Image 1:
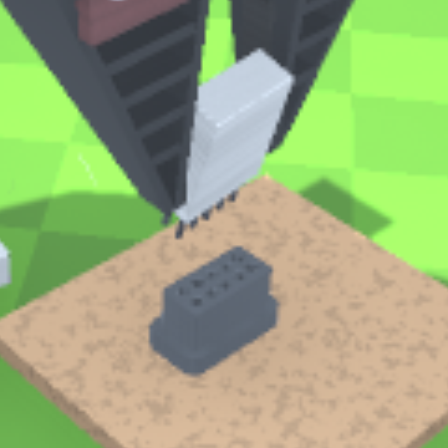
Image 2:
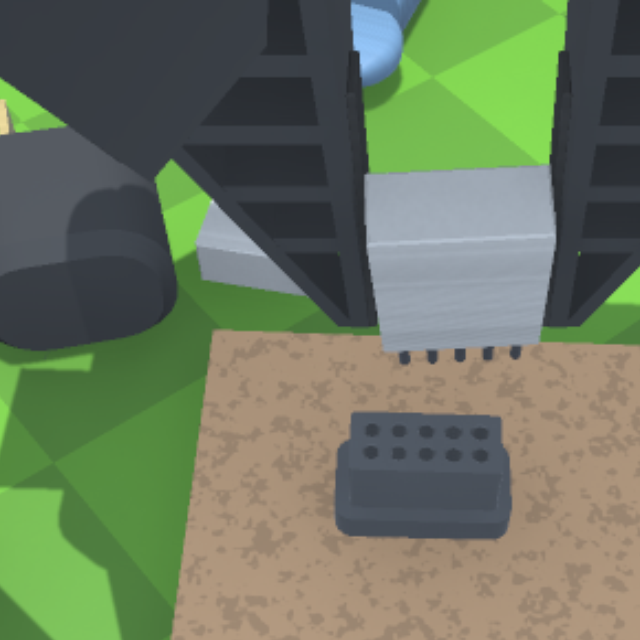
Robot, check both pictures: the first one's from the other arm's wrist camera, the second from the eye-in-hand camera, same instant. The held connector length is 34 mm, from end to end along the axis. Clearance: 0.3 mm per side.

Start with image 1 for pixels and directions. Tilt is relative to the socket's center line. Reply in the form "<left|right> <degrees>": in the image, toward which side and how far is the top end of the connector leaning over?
right 10
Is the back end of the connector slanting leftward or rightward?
It slants rightward.
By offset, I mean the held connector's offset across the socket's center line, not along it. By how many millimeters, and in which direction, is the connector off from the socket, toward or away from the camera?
9.3 mm away from the camera
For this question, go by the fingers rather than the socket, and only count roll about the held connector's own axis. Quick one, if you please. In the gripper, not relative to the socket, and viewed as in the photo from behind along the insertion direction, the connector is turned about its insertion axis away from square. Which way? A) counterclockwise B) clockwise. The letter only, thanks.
A
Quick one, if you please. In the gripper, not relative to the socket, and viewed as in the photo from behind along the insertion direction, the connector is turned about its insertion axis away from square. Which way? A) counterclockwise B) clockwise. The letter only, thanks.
A
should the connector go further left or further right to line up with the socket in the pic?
further right
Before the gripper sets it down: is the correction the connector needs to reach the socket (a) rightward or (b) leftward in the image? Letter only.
a
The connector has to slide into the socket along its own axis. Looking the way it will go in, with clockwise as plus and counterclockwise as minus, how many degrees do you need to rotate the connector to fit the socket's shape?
+3°
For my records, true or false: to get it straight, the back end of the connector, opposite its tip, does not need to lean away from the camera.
False
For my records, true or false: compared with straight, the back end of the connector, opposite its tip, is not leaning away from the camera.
True
